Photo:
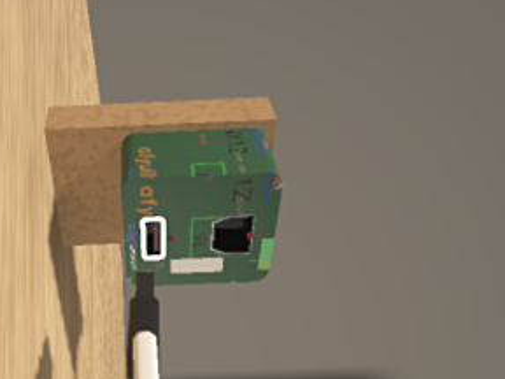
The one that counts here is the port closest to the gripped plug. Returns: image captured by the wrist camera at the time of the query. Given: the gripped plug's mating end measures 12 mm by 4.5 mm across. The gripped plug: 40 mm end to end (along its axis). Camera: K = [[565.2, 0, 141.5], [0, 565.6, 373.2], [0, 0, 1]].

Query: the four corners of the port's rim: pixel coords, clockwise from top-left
(144, 220), (161, 219), (162, 256), (145, 256)
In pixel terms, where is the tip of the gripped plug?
(145, 290)
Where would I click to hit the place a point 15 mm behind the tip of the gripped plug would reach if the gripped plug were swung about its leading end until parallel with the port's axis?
(147, 330)
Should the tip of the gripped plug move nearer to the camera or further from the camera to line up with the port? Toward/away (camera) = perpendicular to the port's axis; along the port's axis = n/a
Further
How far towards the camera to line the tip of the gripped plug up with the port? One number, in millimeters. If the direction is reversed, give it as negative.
-2.0
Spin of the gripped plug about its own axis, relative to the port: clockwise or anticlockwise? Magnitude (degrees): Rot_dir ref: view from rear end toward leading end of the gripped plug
0.0 degrees
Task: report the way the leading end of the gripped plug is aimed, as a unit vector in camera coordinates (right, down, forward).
[0.02, -0.70, 0.71]
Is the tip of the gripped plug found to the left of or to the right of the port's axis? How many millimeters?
Left, 2.8 mm
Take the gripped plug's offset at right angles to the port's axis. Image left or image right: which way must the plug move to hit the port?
Image right
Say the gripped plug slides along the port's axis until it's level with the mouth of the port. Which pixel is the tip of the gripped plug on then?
(143, 233)
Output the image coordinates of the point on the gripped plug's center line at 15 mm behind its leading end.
(144, 327)
